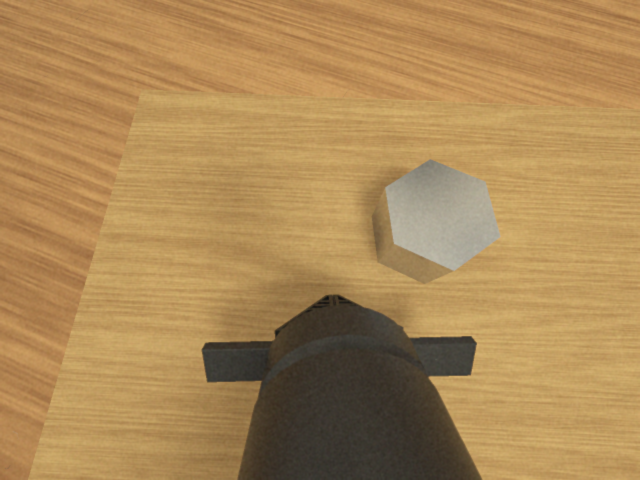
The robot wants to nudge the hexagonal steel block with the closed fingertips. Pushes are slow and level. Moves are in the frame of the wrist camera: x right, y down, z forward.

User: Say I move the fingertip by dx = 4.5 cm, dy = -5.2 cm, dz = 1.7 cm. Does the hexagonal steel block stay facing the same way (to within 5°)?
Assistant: No

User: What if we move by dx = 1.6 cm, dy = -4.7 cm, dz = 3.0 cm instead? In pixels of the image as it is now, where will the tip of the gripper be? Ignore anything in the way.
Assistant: [352, 228]
